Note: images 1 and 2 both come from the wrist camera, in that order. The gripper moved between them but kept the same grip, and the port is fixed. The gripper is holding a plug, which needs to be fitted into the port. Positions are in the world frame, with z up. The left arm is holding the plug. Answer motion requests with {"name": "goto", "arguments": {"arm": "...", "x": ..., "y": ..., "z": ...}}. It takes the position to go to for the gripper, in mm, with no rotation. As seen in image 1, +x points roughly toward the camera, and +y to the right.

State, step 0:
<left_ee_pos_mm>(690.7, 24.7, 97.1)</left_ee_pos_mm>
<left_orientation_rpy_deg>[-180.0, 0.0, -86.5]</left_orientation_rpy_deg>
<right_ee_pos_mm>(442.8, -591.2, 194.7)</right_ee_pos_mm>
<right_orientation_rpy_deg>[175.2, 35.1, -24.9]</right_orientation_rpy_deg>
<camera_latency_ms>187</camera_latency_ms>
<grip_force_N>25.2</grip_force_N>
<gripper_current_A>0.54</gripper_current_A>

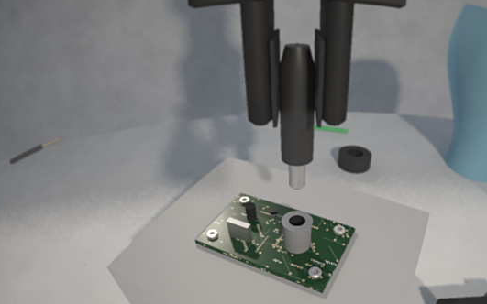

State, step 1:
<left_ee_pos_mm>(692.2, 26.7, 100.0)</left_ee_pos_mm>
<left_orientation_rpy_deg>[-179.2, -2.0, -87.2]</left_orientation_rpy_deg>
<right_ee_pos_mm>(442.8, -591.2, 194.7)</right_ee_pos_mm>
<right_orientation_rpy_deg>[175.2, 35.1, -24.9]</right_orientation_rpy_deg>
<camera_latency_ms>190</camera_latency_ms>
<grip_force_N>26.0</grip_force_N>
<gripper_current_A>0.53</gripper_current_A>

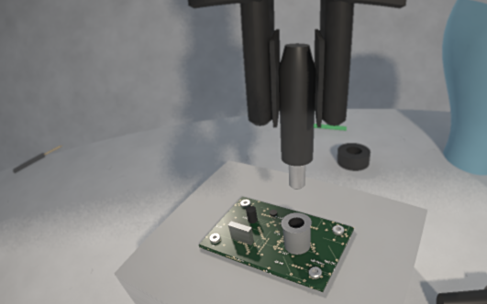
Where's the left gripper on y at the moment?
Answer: 26.7 mm

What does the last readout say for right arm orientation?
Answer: [175.2, 35.1, -24.9]

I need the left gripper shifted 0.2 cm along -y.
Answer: {"name": "goto", "arguments": {"arm": "left", "x": 692.2, "y": 24.7, "z": 100.0}}
